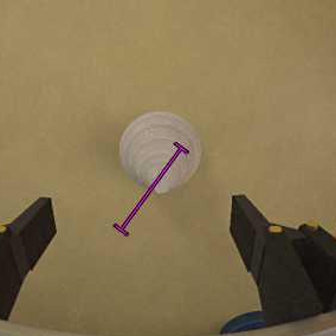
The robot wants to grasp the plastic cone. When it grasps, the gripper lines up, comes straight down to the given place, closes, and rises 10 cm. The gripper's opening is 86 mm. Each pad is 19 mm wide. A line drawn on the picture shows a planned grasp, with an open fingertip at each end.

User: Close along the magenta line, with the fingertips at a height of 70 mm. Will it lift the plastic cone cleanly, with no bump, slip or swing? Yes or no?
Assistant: Yes
